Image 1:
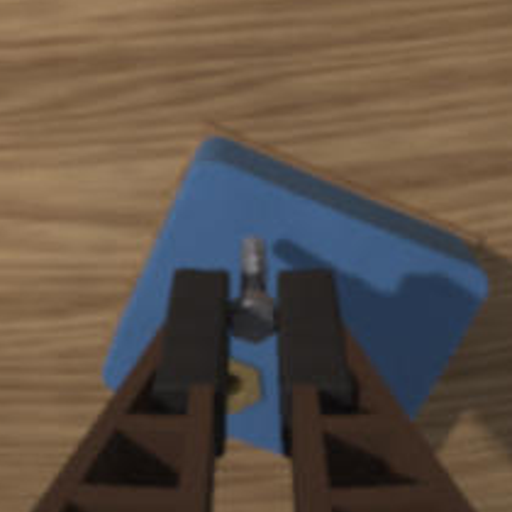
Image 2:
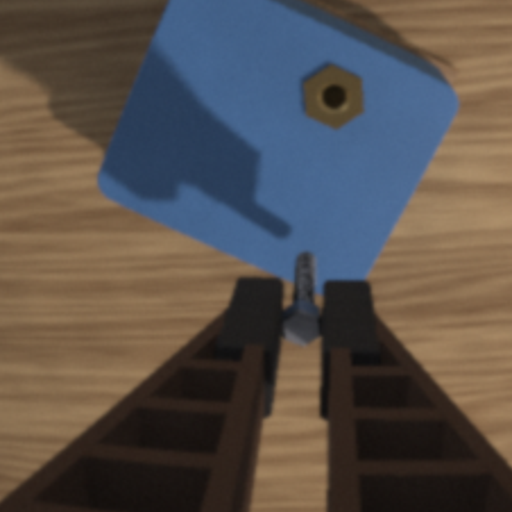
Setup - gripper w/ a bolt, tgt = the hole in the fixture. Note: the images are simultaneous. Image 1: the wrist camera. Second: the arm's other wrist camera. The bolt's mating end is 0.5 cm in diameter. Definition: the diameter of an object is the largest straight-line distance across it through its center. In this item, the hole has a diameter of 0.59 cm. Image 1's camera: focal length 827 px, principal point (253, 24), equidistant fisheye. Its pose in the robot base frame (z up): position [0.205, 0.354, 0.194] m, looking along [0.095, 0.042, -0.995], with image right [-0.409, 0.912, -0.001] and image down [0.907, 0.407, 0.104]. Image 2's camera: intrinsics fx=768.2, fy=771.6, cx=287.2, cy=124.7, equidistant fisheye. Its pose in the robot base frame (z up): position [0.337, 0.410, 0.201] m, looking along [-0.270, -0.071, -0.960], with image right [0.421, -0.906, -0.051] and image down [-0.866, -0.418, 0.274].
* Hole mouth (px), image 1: (229, 387)
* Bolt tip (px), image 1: (253, 246)
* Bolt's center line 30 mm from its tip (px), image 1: (253, 313)
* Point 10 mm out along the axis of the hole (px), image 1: (228, 410)
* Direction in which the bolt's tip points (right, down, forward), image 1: [0.00, -0.13, 0.99]
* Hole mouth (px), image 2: (334, 97)
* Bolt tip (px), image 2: (306, 260)
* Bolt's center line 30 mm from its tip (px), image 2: (302, 320)
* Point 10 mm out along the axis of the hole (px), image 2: (334, 108)
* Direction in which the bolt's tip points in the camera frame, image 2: [0.05, -0.25, 0.97]
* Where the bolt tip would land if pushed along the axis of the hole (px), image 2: (307, 247)
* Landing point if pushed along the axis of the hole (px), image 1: (253, 234)

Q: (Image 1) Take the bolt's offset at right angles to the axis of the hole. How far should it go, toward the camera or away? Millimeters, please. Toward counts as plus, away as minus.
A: -38.4 mm
